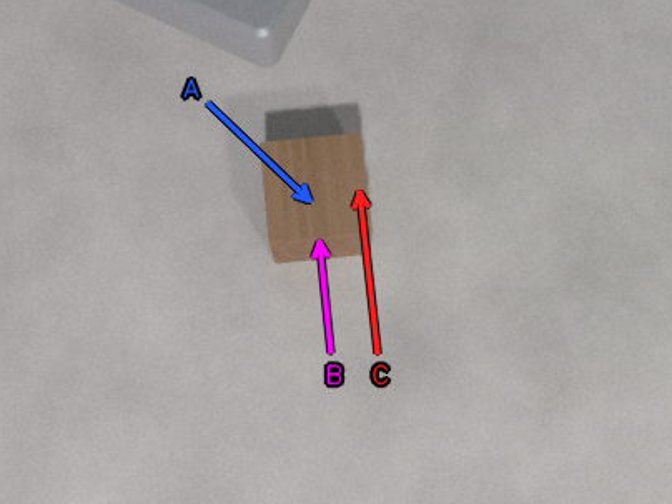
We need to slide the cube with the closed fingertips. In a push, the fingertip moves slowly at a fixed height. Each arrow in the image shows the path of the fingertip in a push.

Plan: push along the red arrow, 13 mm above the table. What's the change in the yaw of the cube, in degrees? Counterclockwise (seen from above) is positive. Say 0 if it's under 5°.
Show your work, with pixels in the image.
The push goes from [377, 352] to [359, 193].
In the image, it goes mostly up.
The center of mass is at [316, 200]. Projected to the push's height, it's at [317, 204].
The push's line passes right of the center of mass.
Pushing up, right of the center of mass, turns it counterclockwise.
Answer: 65
